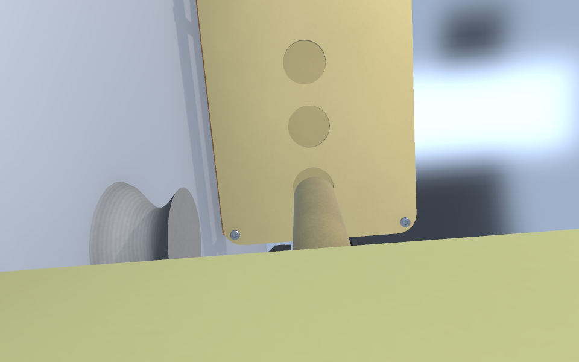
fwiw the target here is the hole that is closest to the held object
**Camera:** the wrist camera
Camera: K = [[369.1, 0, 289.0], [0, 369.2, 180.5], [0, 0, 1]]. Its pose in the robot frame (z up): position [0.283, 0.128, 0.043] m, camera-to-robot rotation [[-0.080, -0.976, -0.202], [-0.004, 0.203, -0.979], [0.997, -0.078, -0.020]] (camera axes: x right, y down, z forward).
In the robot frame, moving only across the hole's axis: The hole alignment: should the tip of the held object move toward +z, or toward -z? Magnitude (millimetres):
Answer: 0.5 mm +z

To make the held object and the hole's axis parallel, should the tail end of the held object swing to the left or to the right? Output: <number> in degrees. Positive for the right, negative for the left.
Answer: 1

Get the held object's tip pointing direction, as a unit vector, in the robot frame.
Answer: [0.09, -1.00, 0.02]

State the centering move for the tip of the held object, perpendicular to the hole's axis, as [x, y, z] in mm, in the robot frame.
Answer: [0.1, 0.0, 0.5]

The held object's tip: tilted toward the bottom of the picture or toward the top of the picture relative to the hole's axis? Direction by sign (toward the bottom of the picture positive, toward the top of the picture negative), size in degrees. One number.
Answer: -7

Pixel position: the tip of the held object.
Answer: (314, 196)

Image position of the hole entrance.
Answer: (313, 187)

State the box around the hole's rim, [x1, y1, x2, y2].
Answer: [293, 167, 333, 207]

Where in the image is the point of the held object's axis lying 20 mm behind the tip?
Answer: (316, 214)

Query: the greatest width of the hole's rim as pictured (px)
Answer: 41

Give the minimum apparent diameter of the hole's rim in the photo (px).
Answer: 39

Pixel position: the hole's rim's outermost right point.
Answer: (333, 187)

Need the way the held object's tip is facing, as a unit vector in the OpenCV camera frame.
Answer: [0.02, -0.29, 0.96]

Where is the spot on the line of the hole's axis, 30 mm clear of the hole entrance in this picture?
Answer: (317, 202)

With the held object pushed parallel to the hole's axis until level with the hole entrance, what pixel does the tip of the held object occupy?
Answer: (312, 187)
